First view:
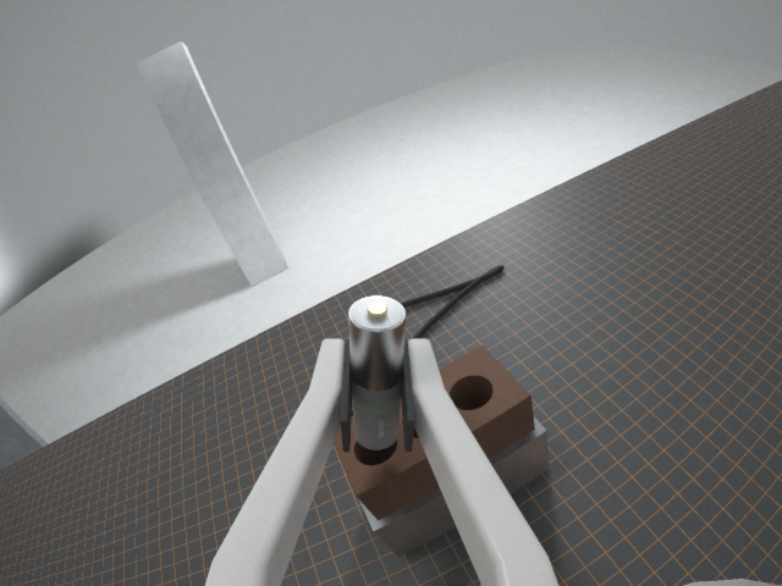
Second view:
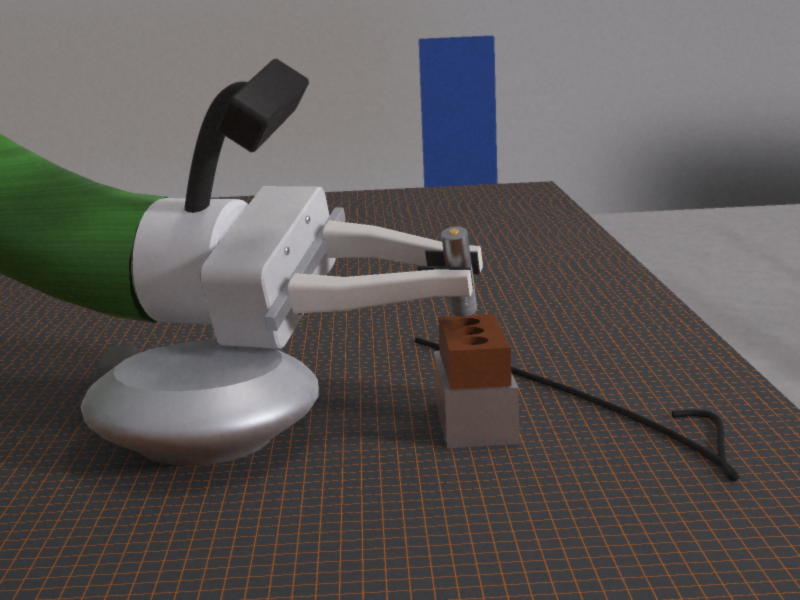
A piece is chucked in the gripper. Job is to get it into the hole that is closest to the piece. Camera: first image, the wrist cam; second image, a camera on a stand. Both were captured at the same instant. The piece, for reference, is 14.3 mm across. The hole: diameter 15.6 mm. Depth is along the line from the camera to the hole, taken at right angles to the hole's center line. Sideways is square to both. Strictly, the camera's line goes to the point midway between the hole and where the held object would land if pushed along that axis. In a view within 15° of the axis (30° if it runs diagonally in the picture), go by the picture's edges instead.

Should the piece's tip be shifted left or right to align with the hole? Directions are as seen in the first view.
Left
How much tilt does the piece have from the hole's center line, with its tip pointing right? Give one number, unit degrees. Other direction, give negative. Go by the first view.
-17
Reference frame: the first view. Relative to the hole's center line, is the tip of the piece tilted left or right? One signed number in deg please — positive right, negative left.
-17
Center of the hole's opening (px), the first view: (375, 445)
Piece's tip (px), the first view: (376, 432)
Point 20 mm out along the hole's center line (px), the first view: (353, 412)
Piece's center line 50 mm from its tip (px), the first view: (377, 312)
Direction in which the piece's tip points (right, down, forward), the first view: [-0.03, 0.82, 0.58]
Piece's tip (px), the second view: (464, 310)
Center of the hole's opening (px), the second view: (466, 321)
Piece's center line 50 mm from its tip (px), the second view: (454, 232)
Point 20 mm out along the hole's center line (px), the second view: (465, 286)
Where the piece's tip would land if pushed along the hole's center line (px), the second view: (464, 322)
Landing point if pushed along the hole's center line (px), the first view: (383, 444)
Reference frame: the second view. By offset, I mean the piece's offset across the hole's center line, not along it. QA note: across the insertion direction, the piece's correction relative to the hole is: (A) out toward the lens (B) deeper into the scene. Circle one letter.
B
